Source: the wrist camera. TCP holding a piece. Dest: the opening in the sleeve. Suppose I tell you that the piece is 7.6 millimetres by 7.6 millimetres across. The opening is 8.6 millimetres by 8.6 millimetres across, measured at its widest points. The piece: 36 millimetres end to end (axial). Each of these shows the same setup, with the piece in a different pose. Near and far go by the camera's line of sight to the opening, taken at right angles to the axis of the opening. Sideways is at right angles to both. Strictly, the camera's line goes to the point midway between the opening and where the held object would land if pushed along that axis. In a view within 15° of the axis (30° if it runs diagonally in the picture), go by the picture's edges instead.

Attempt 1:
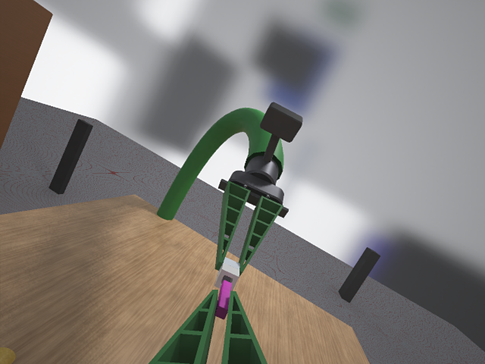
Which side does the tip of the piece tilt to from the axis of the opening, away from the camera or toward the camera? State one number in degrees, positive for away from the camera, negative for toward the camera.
0.0

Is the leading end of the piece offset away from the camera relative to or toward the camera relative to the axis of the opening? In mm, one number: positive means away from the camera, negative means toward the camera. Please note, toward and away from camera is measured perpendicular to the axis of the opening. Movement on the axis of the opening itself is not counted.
0

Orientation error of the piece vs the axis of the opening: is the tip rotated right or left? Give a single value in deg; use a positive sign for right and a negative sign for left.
-0.1
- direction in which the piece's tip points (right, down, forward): [0.01, -0.03, 1.00]

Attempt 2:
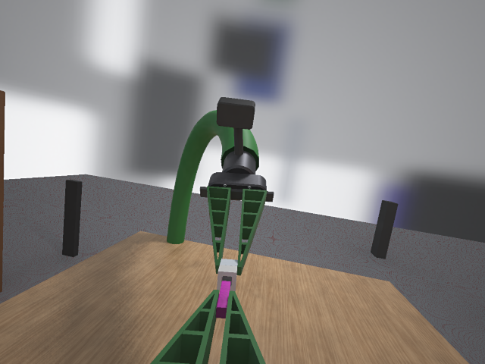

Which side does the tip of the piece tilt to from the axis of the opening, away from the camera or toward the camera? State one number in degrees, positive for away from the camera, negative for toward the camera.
0.0

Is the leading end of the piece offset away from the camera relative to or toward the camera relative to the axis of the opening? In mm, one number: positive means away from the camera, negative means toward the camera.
0

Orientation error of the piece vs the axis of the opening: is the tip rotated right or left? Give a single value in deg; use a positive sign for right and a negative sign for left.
0.0
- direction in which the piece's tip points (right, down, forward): [0.01, -0.03, 1.00]

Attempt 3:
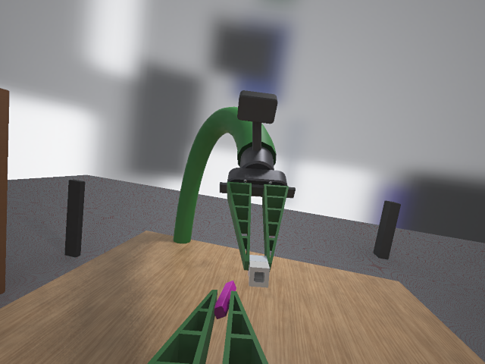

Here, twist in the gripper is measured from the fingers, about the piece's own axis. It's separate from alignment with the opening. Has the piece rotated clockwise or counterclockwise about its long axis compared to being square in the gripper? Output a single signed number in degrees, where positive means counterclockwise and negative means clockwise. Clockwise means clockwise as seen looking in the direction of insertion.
29.2

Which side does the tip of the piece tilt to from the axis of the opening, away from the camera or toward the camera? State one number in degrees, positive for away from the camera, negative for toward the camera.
0.1

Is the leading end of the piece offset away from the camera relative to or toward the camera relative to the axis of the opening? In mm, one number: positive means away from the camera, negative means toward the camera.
7

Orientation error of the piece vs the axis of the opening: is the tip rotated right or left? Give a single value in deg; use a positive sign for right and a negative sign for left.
9.2
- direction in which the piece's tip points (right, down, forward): [0.17, -0.02, 0.99]

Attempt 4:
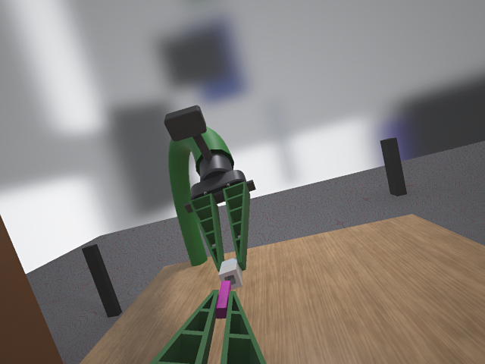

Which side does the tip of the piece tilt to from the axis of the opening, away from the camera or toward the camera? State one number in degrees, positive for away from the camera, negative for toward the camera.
-0.6

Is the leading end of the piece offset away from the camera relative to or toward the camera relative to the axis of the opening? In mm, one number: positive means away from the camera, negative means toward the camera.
-1

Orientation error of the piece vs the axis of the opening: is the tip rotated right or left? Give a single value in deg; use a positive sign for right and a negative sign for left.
0.3
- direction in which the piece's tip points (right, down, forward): [0.02, -0.05, 1.00]

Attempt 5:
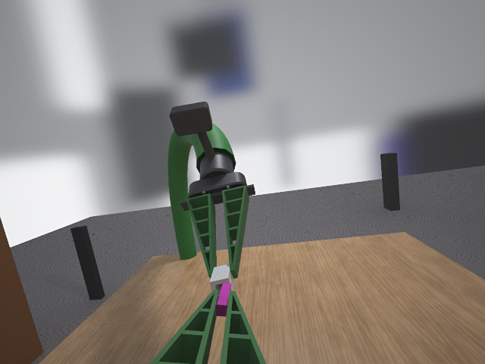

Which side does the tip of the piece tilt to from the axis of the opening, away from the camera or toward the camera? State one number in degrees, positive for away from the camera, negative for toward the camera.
6.4

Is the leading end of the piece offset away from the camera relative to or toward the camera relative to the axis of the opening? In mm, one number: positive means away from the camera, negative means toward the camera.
-4

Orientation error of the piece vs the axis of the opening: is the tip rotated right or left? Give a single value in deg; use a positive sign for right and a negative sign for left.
2.5
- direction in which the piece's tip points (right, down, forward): [0.03, 0.07, 1.00]

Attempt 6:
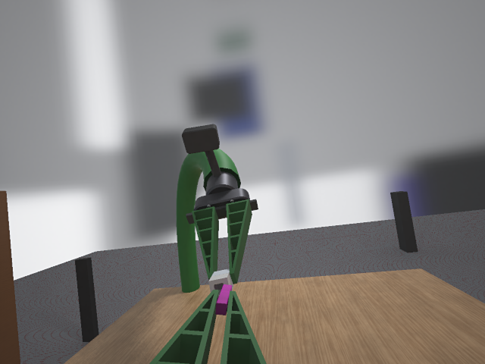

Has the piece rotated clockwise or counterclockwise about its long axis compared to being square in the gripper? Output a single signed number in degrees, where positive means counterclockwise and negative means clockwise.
-0.2

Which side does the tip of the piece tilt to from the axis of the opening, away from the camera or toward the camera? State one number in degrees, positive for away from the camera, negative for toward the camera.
-0.2

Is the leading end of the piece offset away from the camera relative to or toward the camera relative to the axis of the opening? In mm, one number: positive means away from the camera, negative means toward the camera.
-4

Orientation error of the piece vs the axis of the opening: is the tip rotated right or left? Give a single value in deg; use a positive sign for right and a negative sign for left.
0.3
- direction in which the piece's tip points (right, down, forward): [0.05, 0.13, 0.99]

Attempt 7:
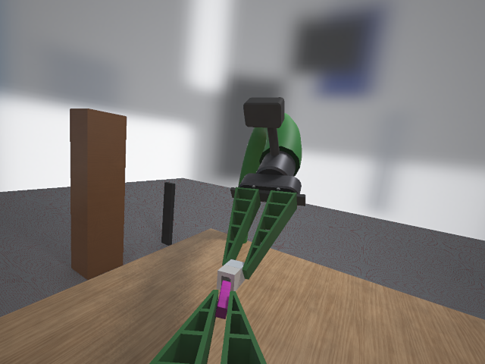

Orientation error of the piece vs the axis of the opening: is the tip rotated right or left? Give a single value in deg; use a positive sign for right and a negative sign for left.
-16.3
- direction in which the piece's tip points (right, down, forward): [0.01, -0.03, 1.00]

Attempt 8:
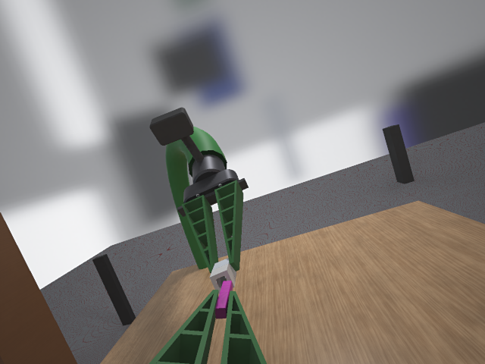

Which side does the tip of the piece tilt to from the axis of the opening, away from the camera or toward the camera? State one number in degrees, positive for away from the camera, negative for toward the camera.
-1.1

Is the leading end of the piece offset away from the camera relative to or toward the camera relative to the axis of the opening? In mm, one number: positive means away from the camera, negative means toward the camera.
-2

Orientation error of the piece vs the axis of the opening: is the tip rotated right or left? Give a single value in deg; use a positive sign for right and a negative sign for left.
1.6
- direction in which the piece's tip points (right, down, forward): [0.07, -0.05, 1.00]
